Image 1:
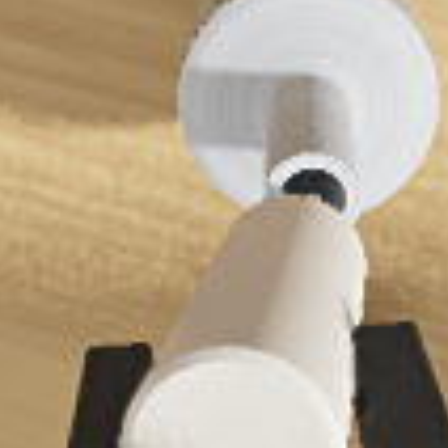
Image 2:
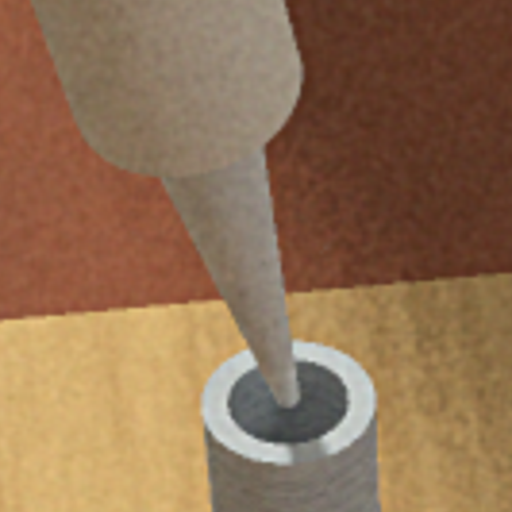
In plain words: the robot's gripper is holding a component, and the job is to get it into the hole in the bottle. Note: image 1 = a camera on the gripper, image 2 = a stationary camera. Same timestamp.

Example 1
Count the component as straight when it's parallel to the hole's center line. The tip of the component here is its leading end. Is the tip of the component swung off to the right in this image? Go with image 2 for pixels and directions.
Yes.
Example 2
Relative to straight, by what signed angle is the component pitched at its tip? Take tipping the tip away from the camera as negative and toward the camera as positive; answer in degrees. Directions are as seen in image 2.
-8.1°
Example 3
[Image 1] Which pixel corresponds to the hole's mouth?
(312, 200)
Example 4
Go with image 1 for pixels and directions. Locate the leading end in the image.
(312, 201)
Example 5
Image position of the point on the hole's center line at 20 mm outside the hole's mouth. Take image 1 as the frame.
(314, 248)
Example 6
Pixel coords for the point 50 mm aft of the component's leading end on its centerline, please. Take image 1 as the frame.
(289, 274)
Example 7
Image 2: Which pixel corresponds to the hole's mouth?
(288, 401)
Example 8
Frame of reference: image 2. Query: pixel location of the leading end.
(288, 398)
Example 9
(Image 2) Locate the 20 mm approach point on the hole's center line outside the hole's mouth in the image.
(277, 248)
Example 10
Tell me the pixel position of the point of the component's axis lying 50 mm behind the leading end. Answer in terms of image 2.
(176, 53)
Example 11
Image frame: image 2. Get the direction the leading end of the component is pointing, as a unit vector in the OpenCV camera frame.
[0.09, 0.51, 0.86]
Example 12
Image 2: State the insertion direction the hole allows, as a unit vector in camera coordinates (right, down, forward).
[-0.04, 0.64, 0.77]
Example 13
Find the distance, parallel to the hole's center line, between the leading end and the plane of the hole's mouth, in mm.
0.4 mm
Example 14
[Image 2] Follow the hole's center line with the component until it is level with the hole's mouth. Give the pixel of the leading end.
(288, 400)
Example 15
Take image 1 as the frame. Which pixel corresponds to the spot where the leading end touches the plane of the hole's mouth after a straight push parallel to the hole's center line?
(312, 200)
